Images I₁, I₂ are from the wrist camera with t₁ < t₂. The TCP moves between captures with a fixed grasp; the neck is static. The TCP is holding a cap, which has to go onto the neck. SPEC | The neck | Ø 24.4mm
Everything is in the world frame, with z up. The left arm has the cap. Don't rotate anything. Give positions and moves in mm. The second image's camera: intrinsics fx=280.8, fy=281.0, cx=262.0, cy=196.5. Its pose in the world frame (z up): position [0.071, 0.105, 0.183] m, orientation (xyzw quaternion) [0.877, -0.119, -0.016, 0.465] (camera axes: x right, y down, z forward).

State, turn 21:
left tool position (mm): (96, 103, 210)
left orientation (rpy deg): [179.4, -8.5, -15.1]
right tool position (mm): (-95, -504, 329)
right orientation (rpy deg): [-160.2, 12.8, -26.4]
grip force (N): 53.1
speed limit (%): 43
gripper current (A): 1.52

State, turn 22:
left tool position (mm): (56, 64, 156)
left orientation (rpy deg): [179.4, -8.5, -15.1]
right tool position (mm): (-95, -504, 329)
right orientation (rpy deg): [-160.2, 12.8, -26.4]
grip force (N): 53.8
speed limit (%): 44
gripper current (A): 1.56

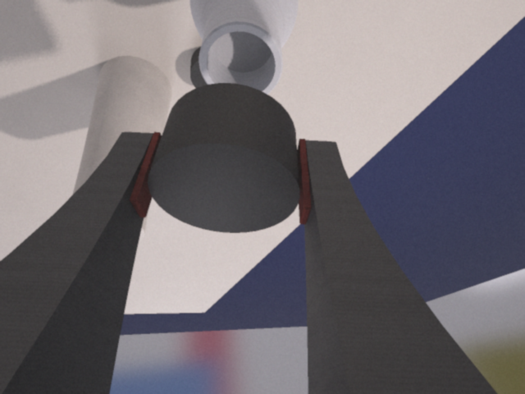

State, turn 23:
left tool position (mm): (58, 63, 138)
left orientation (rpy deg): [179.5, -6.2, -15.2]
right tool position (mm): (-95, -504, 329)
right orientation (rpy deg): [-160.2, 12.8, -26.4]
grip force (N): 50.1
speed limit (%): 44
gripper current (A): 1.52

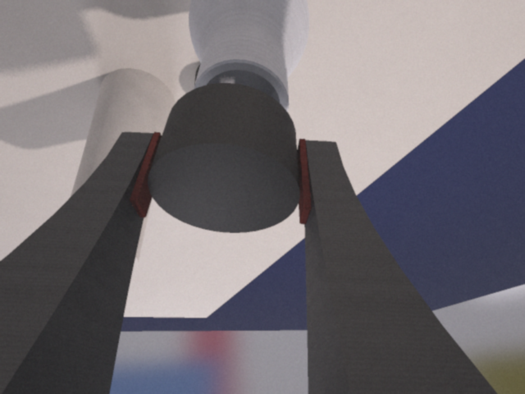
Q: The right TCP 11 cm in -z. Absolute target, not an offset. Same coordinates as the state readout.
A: (-95, -504, 219)
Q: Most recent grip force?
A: 50.1 N
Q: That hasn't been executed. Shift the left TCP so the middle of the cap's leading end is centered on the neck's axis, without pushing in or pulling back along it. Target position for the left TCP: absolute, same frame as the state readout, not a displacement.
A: (59, 63, 138)
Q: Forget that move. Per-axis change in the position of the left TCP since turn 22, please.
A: (2, -1, -18)
